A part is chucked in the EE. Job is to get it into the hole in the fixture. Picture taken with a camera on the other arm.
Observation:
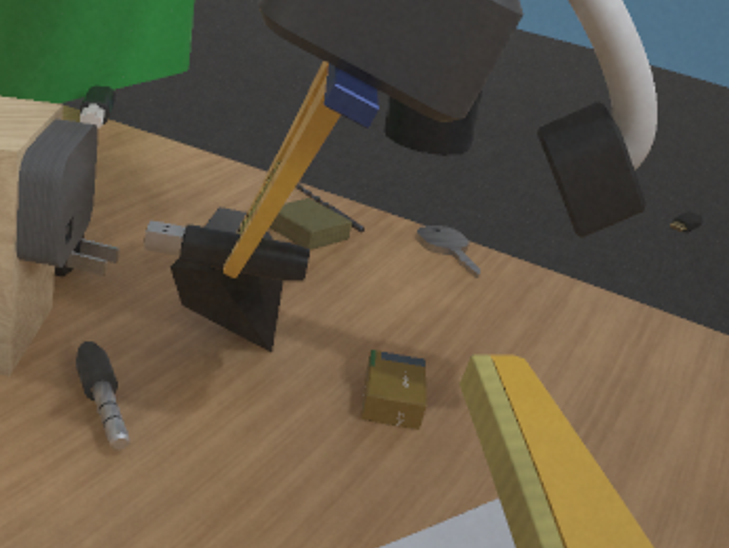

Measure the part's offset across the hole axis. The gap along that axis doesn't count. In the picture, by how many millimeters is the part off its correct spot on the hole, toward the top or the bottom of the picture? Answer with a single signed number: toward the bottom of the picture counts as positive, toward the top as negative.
-3 mm
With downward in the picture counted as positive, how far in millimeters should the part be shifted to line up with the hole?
+3 mm
